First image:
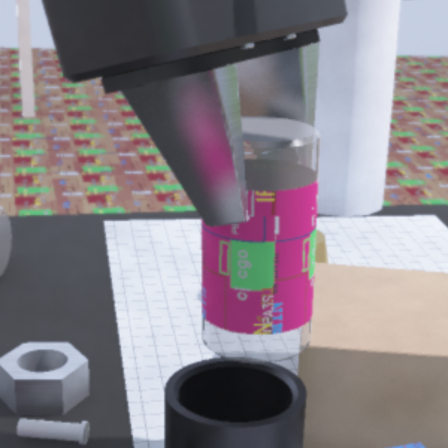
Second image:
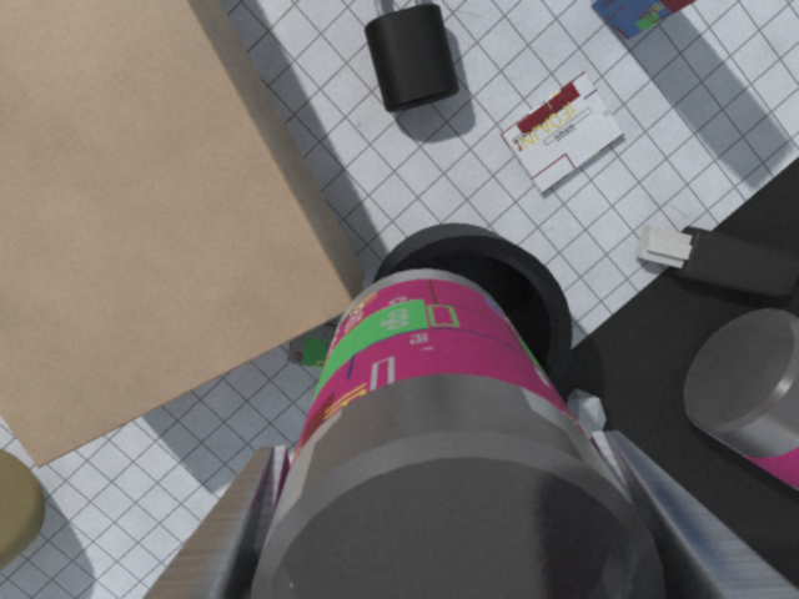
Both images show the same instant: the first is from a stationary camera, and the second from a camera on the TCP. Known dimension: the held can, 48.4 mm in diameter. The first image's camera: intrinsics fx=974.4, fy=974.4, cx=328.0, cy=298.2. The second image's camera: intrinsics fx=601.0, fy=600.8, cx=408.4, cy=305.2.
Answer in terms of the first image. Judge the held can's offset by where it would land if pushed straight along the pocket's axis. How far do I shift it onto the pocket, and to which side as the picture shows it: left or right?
8.0 mm to the left
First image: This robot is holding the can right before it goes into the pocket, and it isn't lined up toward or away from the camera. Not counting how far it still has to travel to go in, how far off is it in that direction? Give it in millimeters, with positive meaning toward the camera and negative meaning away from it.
-12.0 mm
